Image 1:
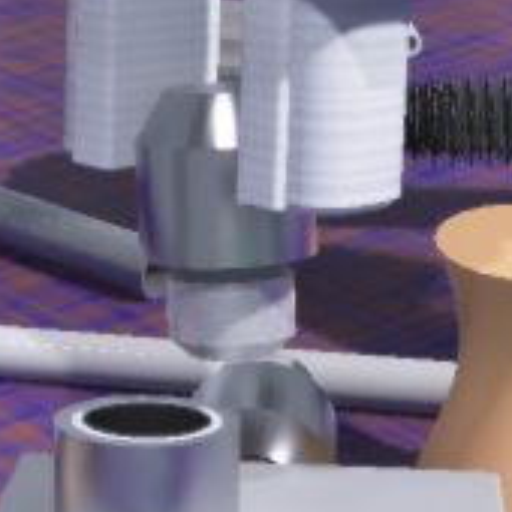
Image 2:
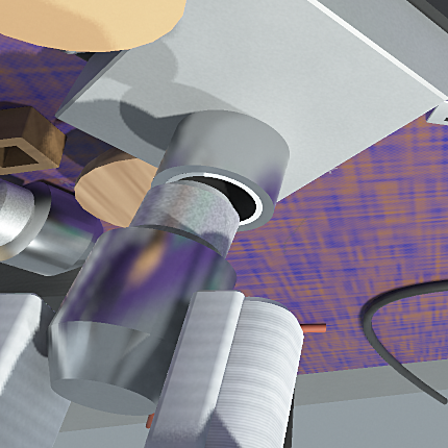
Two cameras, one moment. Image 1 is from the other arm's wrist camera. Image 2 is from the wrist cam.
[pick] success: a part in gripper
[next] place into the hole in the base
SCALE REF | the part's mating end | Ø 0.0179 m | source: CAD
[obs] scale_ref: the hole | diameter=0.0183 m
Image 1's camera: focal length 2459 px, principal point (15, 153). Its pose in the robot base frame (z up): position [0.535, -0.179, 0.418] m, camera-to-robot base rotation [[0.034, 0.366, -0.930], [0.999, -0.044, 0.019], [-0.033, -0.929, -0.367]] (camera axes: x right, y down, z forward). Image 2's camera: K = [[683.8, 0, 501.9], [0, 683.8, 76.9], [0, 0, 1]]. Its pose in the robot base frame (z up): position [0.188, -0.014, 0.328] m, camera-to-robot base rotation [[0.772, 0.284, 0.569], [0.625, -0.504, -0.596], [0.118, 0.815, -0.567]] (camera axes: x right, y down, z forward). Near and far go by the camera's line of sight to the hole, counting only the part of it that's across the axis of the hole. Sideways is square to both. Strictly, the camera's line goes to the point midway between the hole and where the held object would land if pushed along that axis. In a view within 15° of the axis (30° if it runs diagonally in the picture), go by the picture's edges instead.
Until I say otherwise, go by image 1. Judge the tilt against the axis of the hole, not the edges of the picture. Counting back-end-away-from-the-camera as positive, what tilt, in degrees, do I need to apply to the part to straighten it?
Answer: -3 degrees

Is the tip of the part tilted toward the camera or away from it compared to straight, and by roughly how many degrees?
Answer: Toward the camera, 3°
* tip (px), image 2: (198, 198)

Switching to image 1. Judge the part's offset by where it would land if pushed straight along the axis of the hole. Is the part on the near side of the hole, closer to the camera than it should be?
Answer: No

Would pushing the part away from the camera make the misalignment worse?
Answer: Yes
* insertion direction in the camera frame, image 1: [0.00, 0.99, 0.17]
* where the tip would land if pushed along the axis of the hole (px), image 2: (211, 164)
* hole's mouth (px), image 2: (213, 200)

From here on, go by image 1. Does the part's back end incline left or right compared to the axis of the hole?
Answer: left

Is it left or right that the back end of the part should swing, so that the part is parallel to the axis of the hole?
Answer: right
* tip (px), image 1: (233, 352)
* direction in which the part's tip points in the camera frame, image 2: [0.09, -0.72, 0.69]
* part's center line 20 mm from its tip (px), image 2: (153, 294)

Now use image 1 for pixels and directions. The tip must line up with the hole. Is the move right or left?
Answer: left
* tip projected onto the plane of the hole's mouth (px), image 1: (232, 408)
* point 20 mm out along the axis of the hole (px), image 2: (182, 285)
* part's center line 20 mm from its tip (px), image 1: (226, 211)
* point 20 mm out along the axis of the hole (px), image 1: (147, 279)
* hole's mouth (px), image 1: (146, 420)
